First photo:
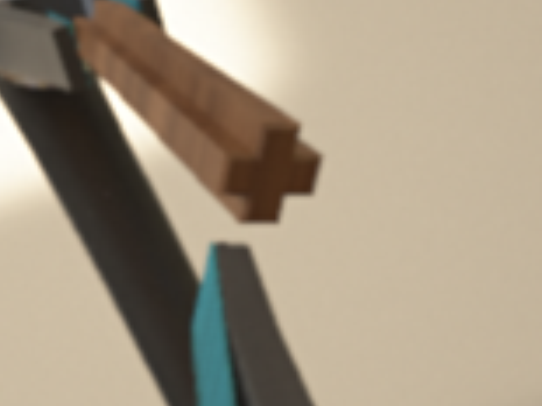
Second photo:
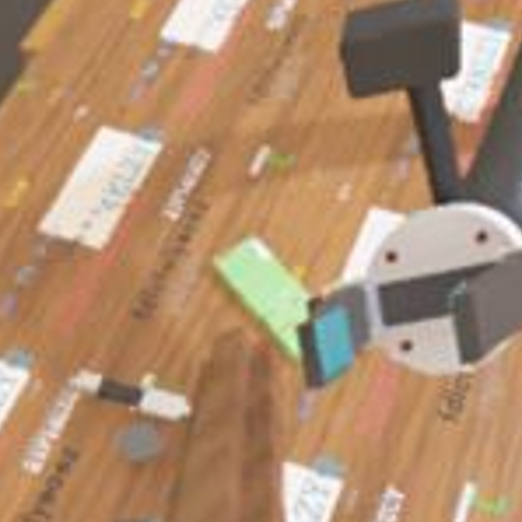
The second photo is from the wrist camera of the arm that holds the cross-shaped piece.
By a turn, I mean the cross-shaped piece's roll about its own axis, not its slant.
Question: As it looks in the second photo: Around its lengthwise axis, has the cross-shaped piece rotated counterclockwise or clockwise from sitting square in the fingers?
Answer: Counterclockwise
